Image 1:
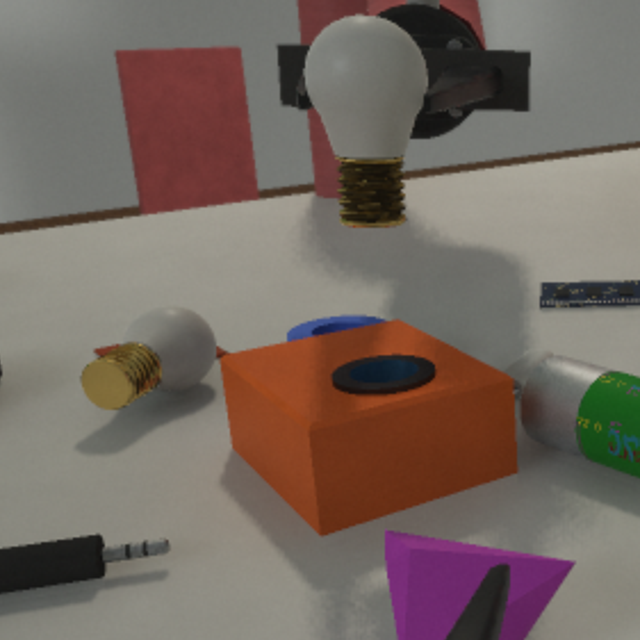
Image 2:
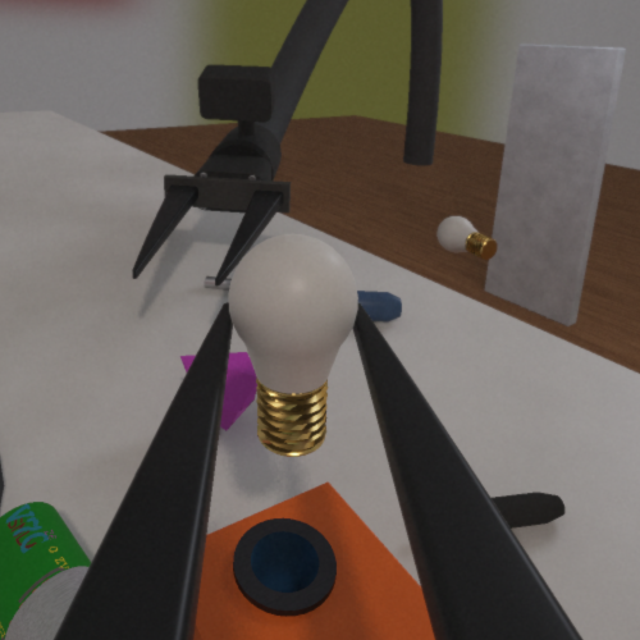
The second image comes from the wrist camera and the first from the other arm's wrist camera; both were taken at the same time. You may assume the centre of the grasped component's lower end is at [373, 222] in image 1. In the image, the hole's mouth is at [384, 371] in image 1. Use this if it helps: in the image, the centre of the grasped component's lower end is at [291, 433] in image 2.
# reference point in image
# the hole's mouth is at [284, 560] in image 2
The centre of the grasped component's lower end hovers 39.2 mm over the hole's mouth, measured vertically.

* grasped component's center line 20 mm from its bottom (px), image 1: [369, 142]
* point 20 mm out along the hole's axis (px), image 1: [377, 297]
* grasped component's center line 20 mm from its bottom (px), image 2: [292, 359]
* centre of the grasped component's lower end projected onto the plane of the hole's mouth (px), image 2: [283, 566]
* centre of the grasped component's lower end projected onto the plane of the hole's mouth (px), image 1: [386, 368]
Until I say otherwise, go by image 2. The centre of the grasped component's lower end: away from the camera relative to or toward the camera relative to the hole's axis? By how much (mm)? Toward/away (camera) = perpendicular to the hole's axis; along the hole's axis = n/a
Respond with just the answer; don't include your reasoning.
toward, 1.8 mm
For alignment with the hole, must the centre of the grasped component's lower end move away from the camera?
yes
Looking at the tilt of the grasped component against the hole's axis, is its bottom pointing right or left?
right
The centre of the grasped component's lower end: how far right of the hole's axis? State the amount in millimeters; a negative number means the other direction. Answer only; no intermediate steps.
-0.2
